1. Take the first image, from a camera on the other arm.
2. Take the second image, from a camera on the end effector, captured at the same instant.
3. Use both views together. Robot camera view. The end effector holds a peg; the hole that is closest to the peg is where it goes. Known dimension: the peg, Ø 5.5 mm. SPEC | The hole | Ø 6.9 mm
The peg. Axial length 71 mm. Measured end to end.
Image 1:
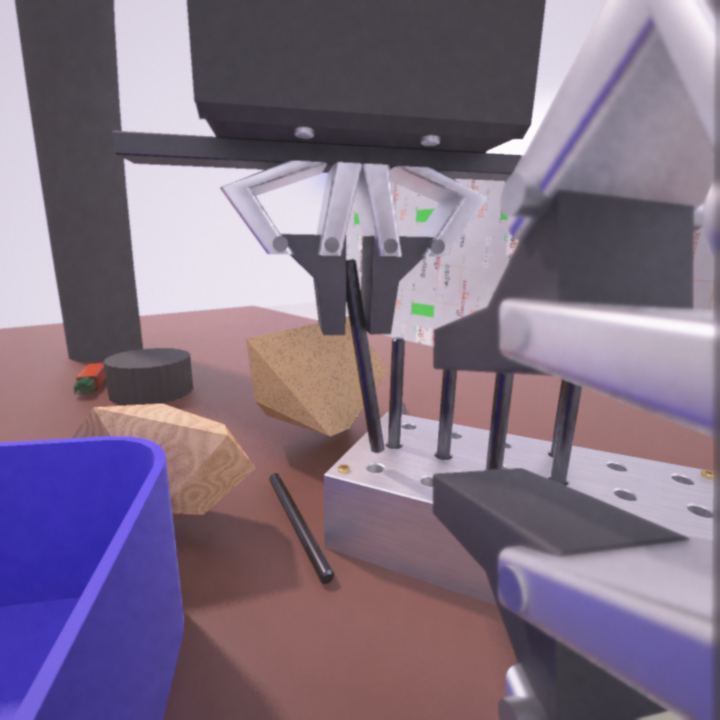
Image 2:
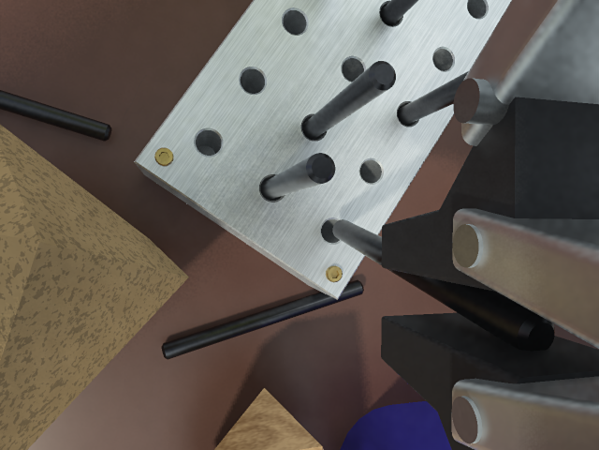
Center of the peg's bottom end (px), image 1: (377, 450)
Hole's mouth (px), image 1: (375, 467)
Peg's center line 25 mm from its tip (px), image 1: (368, 390)
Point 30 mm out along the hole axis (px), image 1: (377, 393)
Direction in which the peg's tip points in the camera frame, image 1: [0.15, 0.94, 0.30]
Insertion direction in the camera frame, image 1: [-0.02, 0.96, 0.26]
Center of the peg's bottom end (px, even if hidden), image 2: (341, 228)
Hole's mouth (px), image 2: (332, 231)
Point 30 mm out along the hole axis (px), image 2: (375, 233)
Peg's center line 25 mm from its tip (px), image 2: (379, 249)
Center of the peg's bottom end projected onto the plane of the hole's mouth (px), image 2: (332, 228)
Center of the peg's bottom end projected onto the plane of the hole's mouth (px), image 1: (377, 467)
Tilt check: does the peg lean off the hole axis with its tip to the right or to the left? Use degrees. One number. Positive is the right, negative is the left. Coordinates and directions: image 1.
+10
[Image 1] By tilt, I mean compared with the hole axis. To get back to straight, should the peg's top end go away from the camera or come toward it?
Away
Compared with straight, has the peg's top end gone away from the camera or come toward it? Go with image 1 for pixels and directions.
Toward
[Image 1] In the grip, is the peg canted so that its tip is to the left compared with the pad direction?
No
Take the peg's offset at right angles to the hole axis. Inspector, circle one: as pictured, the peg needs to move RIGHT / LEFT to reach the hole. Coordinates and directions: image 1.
Left
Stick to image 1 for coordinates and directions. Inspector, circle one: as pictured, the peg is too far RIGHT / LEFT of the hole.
Right
